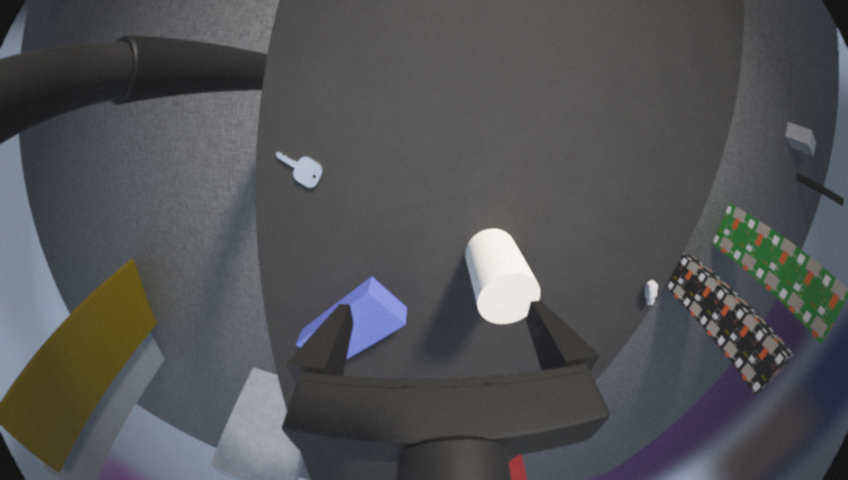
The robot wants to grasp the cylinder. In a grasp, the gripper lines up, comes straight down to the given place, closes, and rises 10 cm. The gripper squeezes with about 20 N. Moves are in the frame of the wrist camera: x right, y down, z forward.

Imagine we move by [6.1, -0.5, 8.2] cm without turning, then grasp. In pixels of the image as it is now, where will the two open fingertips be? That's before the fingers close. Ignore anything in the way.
[444, 284] and [557, 280]

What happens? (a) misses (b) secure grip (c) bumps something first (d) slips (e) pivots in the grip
b

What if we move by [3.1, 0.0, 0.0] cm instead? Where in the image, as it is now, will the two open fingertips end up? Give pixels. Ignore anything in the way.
[403, 314] and [571, 307]

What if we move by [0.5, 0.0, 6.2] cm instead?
[377, 294] and [508, 292]

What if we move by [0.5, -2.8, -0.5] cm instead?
[356, 268] and [539, 266]

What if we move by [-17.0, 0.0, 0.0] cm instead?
[163, 293] and [261, 305]
